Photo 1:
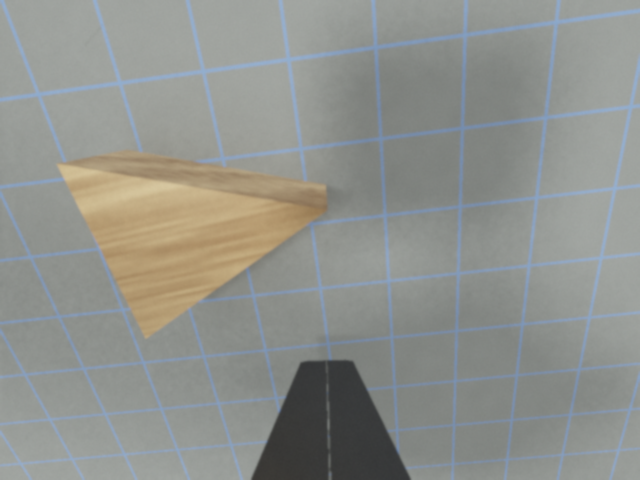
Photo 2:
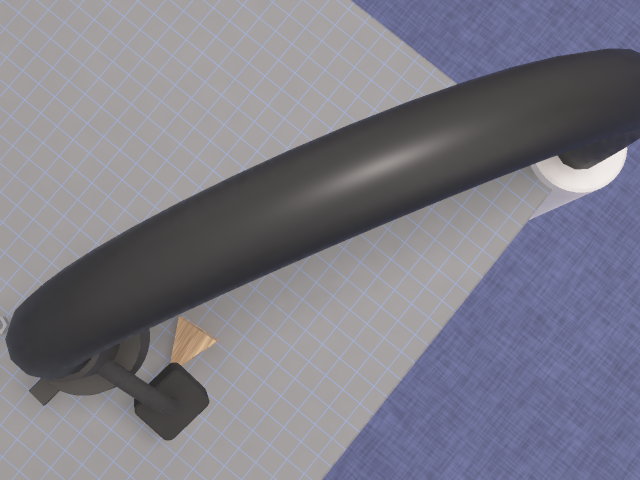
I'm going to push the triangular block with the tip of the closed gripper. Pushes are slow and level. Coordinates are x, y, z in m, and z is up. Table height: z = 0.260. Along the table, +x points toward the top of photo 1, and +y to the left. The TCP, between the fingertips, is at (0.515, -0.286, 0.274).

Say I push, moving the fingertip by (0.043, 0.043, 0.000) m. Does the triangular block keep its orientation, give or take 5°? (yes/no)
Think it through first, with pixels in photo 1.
The push goes from (327, 371) to (144, 226).
In photo 1, it goes mostly left.
The center of mass is at (197, 225).
The push's line passes below the center of mass.
Pushing left, below the center of mass, turns it clockwise.
Answer: no

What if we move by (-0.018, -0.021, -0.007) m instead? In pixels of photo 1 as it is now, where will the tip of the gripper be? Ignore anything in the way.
(393, 400)
